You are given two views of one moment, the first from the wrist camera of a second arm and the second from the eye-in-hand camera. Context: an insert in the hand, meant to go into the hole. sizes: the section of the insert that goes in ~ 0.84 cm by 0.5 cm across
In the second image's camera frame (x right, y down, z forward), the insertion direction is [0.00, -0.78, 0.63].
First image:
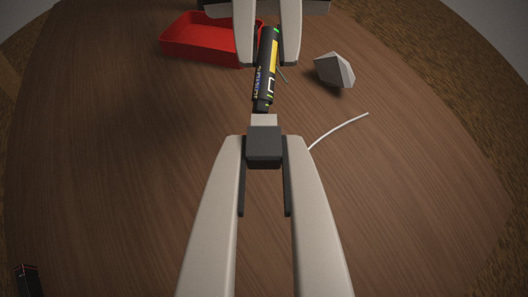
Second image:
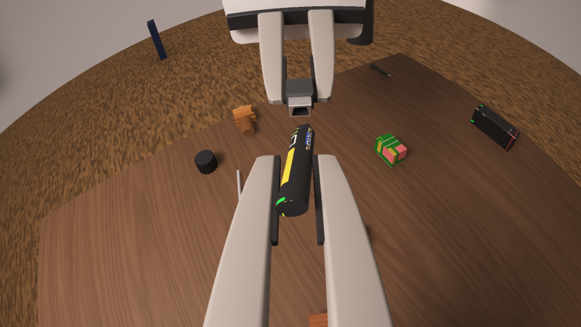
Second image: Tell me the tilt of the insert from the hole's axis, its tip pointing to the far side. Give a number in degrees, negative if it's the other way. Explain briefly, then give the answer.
If it were straight, the insert would be seen about 43° from end-on
It's seen about 28° from end-on
Its back end leans 43 - 28 = 15° to the near side, so its tip points to the far side
=> 15
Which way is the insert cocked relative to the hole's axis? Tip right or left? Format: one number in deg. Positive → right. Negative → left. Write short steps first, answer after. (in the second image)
Tip at (304, 128)
50 mm back along its center line: (293, 196)
If it were straight, that would be at (308, 219)
The difference has a component of 13.4 px left
At about 2.76 px/mm, that's 13.4 / 2.76 = 4.9 mm
Its back end leans asin(4.9 / 50) = 6° that way, so its tip points right
=> 6
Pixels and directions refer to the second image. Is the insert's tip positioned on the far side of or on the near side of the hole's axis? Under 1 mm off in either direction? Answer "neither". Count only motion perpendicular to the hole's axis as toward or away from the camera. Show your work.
The second image: tip at (304, 128), hole at (300, 111)
The first image: tip at (260, 112), hole at (263, 118)
Let g be the gap along the axis, d the offset away from the second image's camera, and s the offset to the right in the second image
s ≈ 1.6 mm
In the second image it looks 8.6 mm out along the axis: 0.64 g + 0.77 d - 0.01 s = 8.6
In the first image it looks 3.1 mm out along the axis: 0.79 g - 0.62 d = 3.1
Solving: g = 7.7 mm, d = 4.8 mm
=> Far side
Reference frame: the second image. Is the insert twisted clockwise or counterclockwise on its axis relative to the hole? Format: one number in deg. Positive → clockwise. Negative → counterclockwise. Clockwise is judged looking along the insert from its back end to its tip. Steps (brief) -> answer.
Across its tip, its midline runs from (296, 130) to (312, 126)
Matched to the hole, that would run from (296, 128) to (312, 128)
So it's rolled about 16° counterclockwise
=> -16
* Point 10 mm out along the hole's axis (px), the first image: (263, 102)
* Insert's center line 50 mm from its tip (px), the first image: (269, 37)
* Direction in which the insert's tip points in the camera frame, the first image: [-0.10, 0.96, -0.25]
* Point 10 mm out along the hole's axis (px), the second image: (300, 124)
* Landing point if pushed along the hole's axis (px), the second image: (303, 118)
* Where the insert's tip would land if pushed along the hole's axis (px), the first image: (260, 124)
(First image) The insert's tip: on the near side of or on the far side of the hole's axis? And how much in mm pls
Far side, 4.8 mm
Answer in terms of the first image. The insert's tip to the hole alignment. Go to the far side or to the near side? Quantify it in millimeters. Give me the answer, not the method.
Near side, 4.8 mm
